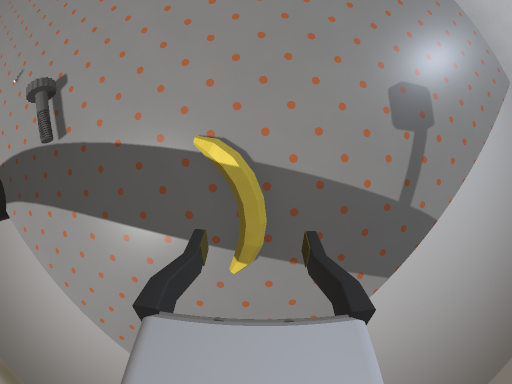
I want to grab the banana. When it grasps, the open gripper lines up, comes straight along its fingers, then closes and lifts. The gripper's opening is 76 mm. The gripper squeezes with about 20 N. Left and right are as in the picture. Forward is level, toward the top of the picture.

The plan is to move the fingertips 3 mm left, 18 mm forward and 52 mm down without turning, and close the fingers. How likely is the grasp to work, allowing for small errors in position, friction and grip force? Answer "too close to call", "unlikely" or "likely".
too close to call

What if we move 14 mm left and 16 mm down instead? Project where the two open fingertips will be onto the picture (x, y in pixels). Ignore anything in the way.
(195, 233) and (282, 235)

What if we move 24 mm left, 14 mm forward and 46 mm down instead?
(192, 210) and (269, 211)
